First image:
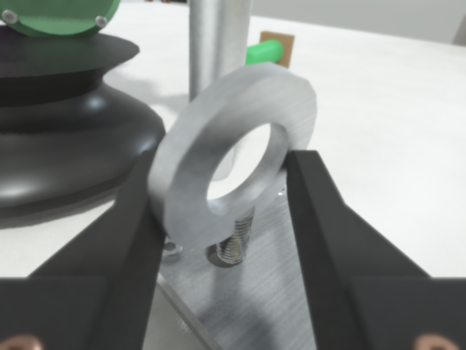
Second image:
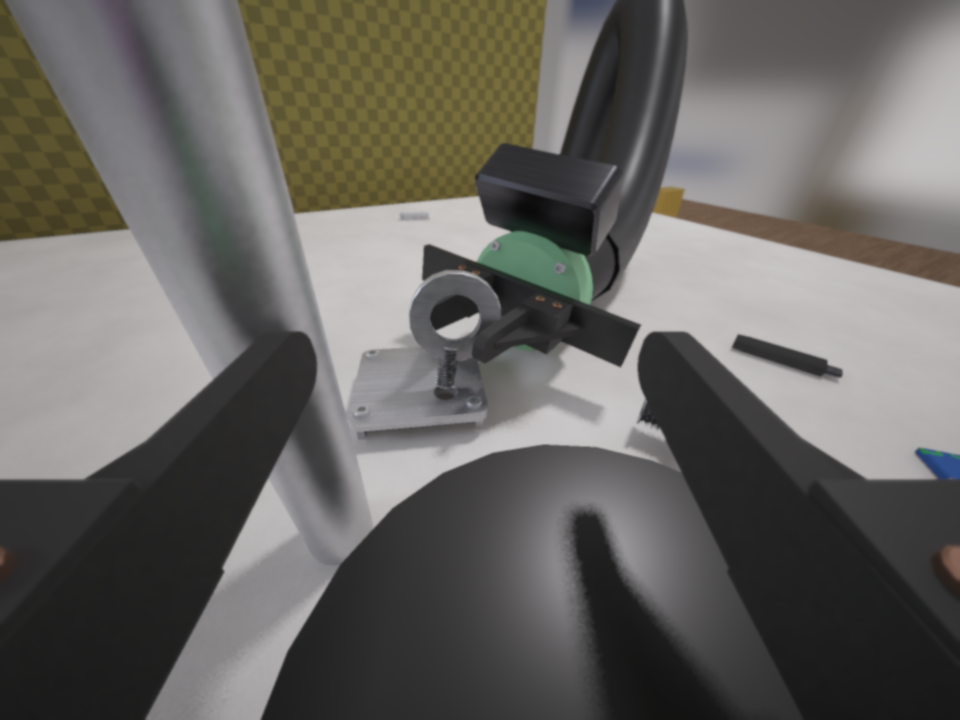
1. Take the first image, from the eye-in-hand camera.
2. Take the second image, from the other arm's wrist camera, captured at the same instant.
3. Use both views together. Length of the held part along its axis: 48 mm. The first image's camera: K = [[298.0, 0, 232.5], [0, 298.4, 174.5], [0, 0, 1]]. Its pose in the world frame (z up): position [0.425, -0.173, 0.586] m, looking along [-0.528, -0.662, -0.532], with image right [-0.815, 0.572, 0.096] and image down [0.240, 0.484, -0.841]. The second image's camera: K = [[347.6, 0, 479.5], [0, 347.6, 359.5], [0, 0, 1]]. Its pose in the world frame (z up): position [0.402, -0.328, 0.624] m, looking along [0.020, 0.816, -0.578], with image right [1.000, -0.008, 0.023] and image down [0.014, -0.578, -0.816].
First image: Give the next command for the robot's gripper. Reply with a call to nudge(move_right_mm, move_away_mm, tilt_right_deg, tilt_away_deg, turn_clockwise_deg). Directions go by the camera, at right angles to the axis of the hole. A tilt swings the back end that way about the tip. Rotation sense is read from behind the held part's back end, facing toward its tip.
nudge(-1.6, 1.2, 1, 14, 0)

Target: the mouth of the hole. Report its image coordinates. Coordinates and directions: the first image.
(224, 252)

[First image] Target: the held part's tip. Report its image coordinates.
(231, 249)

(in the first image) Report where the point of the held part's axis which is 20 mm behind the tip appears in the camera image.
(237, 199)

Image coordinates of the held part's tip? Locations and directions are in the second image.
(444, 384)

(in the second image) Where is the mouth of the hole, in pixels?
(445, 391)

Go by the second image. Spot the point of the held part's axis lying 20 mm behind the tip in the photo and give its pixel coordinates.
(451, 341)

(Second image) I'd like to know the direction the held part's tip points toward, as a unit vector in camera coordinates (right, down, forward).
[-0.18, 0.89, 0.41]

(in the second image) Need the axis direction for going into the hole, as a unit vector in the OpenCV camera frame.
[-0.02, 0.82, 0.58]

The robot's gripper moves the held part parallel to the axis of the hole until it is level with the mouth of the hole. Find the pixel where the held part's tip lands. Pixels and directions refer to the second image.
(444, 388)

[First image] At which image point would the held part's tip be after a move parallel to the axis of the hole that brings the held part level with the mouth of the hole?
(230, 256)

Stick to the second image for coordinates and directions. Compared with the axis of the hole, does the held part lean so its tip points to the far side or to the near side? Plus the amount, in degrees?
Near side, 9°

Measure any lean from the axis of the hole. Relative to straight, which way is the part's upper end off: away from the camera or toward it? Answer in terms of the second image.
Its upper end is off away from the camera.
